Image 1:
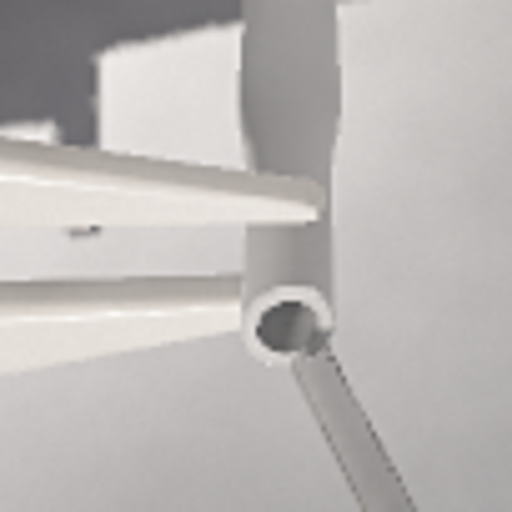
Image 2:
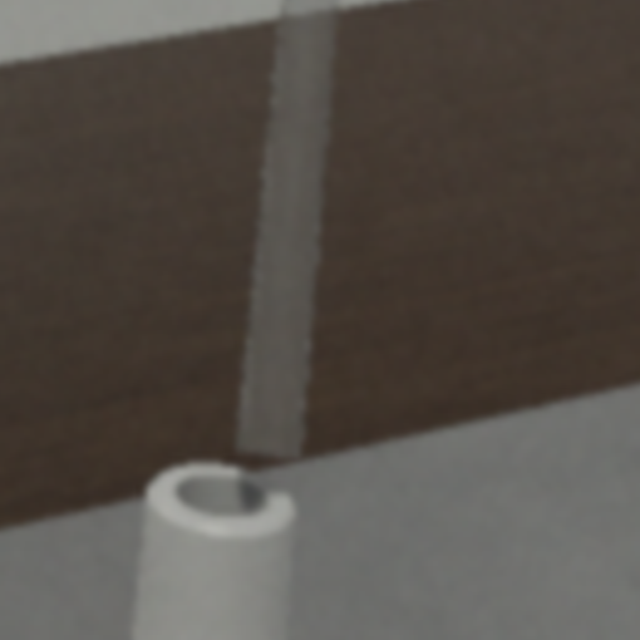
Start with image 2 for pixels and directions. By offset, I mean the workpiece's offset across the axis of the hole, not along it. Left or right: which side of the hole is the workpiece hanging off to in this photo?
right

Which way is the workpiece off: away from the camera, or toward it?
away

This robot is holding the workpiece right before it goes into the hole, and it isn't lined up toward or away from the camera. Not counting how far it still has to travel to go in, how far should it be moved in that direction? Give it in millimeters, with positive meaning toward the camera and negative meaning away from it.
+2.6 mm

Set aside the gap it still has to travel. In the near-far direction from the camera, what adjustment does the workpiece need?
Move it nearer the camera.

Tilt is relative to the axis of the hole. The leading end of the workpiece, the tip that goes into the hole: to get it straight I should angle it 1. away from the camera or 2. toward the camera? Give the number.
1

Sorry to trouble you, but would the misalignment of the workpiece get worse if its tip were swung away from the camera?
No

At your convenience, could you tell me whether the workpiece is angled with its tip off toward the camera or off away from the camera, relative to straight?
Toward
